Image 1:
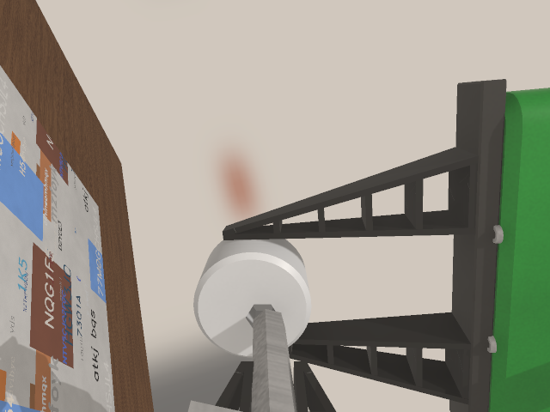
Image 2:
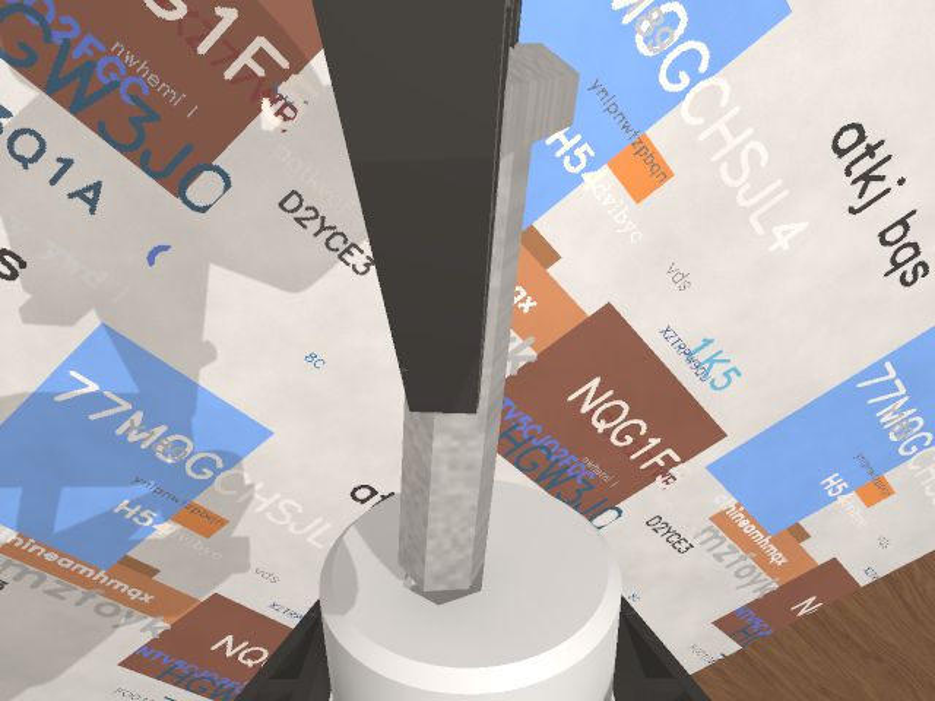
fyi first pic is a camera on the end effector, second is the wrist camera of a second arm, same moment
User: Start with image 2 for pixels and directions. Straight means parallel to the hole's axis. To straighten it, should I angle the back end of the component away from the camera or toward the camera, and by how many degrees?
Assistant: Away from the camera, 3 degrees

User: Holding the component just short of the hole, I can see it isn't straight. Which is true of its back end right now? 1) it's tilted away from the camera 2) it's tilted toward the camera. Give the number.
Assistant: 2

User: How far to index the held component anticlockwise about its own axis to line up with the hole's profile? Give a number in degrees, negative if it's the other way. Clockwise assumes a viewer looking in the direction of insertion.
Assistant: 16

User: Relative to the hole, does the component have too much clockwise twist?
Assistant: Yes.

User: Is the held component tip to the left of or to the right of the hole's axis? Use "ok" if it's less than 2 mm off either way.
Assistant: ok

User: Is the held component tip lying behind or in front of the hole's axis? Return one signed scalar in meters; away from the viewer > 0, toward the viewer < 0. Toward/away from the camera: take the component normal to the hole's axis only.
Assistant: -0.002

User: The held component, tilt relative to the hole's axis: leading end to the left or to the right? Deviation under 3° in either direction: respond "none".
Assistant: Left

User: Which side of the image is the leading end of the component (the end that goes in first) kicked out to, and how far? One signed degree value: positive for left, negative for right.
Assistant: 5°
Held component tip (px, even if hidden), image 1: (269, 322)
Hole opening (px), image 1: (262, 317)
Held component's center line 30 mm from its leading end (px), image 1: (273, 389)
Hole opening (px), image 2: (444, 572)
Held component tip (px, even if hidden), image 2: (441, 565)
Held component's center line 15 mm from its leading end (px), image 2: (450, 448)
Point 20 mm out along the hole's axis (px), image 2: (438, 414)
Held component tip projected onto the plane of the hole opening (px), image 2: (442, 585)
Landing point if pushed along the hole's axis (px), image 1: (269, 317)

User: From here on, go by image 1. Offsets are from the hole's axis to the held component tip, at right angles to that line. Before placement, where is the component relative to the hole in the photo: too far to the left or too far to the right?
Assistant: It's too far to the right.

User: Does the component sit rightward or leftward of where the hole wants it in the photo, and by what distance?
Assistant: Rightward, 2 mm
